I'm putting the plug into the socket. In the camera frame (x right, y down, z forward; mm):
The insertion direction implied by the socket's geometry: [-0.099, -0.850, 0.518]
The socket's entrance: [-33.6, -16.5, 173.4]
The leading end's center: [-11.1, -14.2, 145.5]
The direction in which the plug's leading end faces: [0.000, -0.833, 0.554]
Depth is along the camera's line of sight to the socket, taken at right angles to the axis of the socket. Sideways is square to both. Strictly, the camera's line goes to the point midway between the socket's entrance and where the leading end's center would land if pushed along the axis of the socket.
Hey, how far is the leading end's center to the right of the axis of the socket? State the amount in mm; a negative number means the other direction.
18.4
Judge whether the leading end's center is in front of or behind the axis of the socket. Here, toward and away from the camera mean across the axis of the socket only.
In front
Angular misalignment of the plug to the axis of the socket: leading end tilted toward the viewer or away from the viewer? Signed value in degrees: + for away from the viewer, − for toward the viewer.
2
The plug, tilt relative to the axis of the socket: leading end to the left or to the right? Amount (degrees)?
Right, 6 degrees
